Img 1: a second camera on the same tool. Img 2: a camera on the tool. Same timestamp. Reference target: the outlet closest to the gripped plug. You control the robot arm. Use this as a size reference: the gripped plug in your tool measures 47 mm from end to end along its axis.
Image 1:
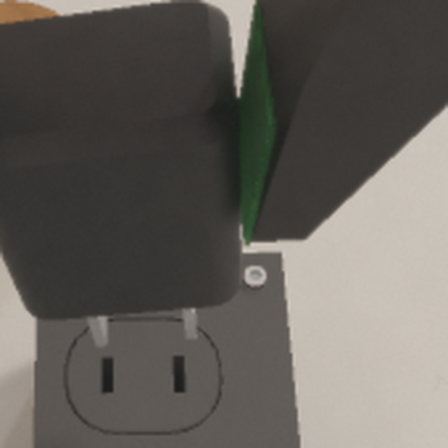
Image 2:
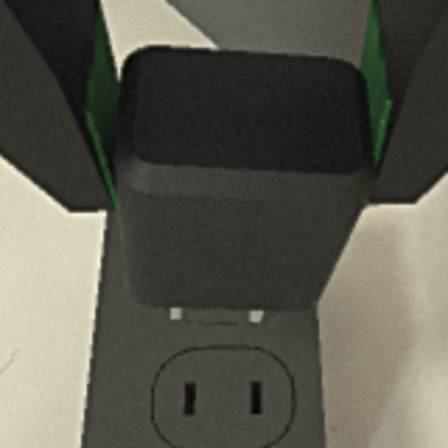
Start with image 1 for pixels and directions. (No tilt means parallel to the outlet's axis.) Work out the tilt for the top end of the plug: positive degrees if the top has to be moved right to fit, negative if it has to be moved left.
+7.9°
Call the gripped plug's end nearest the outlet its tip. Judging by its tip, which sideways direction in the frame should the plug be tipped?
Left
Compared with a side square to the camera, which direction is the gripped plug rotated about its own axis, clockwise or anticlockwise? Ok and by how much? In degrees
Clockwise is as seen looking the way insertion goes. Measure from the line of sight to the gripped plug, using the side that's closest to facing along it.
clockwise, 9.0°
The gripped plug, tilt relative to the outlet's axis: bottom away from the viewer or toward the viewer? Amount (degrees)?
toward, 5.3°
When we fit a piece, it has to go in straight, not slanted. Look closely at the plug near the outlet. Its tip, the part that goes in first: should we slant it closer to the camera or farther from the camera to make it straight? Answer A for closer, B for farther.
B
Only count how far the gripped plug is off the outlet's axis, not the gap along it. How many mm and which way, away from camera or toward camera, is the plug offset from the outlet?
3.9 mm toward the camera.
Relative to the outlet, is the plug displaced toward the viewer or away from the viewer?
Toward the viewer
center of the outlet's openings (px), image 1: (143, 374)
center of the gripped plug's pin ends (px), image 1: (146, 324)
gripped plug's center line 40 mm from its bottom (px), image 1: (101, 122)
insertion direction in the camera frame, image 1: [0.02, 0.38, 0.93]
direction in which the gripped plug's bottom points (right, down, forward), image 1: [0.15, 0.46, 0.87]
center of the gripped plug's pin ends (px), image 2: (215, 303)
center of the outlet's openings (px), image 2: (223, 398)
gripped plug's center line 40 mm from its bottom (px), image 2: (241, 151)
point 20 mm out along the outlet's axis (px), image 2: (217, 350)
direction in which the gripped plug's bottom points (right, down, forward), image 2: [-0.10, 0.40, 0.91]
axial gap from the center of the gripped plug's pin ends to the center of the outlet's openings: 29.0 mm
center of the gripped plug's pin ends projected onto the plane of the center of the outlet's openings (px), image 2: (224, 379)
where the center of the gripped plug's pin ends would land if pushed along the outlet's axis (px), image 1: (142, 395)
